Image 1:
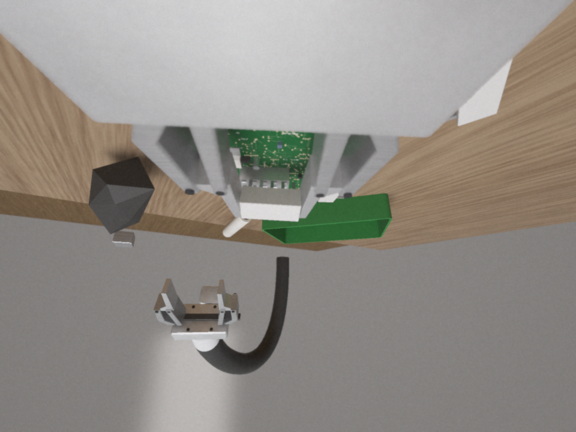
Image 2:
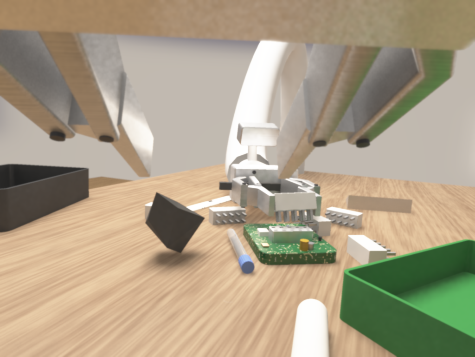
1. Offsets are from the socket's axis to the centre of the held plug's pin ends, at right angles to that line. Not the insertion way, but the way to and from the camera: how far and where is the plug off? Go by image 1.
7.9 mm too close to the camera
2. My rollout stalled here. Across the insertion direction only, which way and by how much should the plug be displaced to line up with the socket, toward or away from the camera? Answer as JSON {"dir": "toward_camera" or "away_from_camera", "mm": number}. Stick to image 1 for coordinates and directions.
{"dir": "away_from_camera", "mm": 7.9}
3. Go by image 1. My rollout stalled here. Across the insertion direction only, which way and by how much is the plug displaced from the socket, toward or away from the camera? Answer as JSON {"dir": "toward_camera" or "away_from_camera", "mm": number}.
{"dir": "toward_camera", "mm": 7.9}
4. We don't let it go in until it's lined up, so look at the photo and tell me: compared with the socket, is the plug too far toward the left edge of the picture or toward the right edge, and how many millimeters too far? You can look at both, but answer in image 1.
Toward the right edge, 6.0 mm
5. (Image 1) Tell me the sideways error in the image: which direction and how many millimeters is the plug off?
Right, 6.0 mm
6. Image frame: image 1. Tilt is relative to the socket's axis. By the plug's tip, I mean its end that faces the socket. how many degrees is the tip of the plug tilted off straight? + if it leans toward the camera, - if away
-20°
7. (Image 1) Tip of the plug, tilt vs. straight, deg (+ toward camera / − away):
-20°
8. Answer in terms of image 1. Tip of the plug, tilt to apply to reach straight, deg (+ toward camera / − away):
20°
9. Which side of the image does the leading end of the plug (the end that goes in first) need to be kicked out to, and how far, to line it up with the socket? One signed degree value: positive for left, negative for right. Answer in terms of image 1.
3°
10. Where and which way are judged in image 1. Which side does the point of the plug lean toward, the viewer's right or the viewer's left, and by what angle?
The viewer's right, 3°
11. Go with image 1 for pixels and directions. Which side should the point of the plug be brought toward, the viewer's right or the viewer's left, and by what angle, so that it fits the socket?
The viewer's left, 3°
